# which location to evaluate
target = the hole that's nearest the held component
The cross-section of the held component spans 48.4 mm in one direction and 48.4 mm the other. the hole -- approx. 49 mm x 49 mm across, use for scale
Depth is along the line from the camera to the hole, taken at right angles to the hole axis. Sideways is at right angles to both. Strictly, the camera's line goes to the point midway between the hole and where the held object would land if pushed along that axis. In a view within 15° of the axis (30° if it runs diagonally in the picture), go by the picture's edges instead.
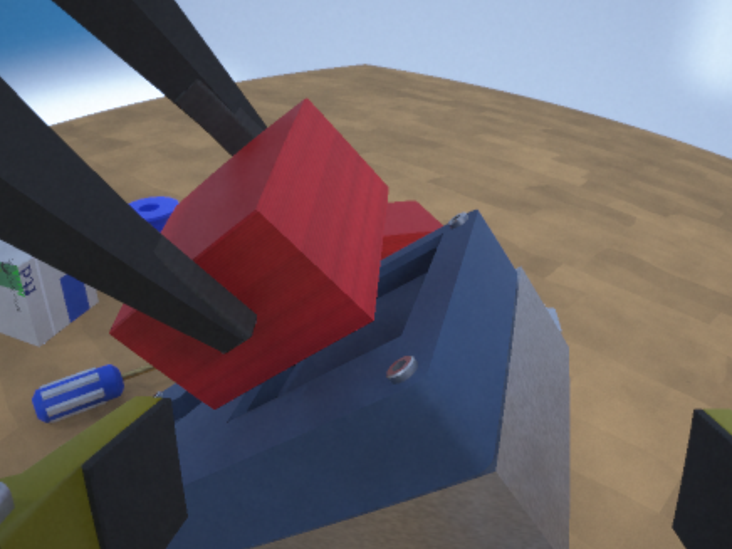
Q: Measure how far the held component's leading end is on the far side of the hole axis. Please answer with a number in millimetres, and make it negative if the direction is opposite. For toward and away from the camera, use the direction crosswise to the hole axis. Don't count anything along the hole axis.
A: -5.1

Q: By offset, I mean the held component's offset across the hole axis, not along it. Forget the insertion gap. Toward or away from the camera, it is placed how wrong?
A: Too much toward the camera

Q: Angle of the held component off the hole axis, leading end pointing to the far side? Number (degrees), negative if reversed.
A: 13

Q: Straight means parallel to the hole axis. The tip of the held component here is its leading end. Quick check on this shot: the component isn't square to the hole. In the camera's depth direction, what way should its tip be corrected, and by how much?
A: Toward the camera, 13°

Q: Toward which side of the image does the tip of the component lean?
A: Right

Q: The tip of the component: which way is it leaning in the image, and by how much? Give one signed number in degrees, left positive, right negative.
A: -9°

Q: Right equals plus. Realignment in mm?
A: 2.7 mm

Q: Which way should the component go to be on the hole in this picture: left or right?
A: right

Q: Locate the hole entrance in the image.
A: (338, 322)

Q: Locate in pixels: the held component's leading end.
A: (303, 294)

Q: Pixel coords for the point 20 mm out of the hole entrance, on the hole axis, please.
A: (290, 259)

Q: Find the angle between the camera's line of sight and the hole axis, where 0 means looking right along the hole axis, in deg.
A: 75 degrees

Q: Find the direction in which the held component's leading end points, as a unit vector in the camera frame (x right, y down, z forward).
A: [0.58, 0.54, 0.61]

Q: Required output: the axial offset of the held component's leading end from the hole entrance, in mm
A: 12.0 mm

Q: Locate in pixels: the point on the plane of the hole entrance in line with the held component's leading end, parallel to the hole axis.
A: (333, 333)

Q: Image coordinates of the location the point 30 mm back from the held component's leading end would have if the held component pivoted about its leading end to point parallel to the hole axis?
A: (226, 194)
